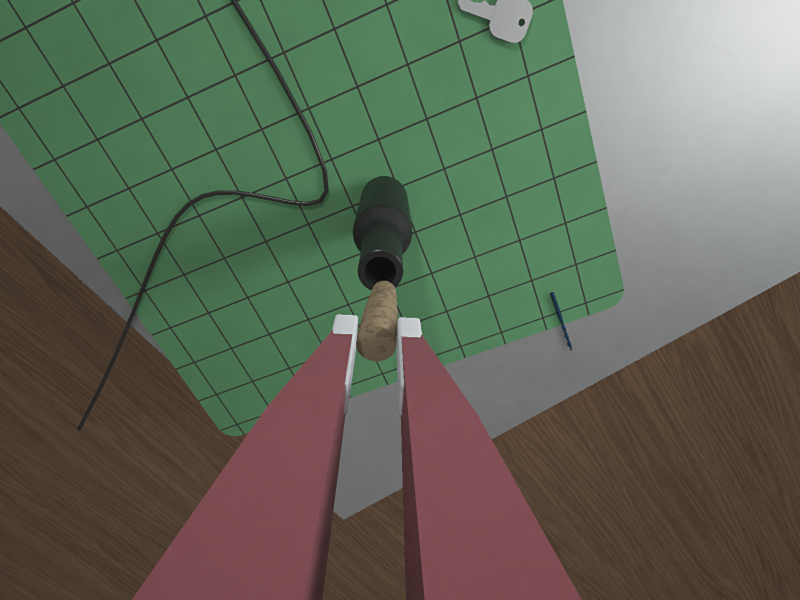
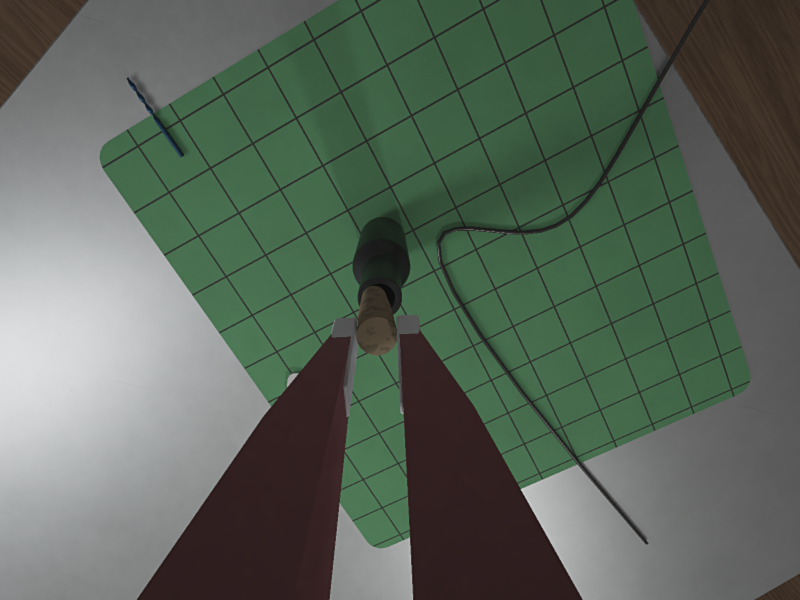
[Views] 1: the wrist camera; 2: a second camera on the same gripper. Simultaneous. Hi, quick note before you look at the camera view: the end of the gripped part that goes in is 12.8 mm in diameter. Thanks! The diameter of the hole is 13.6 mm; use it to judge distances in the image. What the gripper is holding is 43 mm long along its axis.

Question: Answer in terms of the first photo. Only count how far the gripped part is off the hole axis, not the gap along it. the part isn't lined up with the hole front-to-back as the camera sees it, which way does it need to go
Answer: forward, toward the camera

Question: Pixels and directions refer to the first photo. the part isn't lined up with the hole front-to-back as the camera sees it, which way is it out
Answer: back, away from the camera

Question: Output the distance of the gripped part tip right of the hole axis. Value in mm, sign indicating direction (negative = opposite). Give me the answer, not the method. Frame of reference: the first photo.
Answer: 2

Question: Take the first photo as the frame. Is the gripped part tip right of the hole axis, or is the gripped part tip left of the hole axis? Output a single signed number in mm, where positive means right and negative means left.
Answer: 2

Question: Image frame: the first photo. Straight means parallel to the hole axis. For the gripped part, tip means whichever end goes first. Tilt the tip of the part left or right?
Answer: Left

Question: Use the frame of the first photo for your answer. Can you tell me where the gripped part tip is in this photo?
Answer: x=384, y=292

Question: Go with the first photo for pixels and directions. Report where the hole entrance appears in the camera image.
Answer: x=380, y=271

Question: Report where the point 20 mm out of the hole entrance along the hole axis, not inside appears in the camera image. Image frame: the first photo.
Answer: x=379, y=290

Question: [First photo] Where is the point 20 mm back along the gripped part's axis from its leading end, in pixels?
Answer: x=380, y=313

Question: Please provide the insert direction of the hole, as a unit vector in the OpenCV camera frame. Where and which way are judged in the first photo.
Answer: [-0.02, -0.43, 0.90]

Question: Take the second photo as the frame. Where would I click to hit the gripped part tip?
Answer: x=374, y=297

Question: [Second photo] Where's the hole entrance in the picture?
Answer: x=379, y=298

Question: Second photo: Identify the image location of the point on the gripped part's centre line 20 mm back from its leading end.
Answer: x=375, y=313

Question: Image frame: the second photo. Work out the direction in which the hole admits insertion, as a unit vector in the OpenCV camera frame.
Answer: [-0.03, -0.33, 0.94]

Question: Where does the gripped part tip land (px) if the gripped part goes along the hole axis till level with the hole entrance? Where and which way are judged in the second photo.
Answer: x=374, y=289

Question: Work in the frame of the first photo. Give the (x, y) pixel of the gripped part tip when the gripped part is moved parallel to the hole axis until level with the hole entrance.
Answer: x=384, y=281

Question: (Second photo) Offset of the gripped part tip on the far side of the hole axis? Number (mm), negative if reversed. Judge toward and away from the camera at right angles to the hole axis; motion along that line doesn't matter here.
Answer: -4

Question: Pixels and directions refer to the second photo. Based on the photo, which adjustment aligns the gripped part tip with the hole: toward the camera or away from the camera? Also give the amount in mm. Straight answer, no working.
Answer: 4 mm away
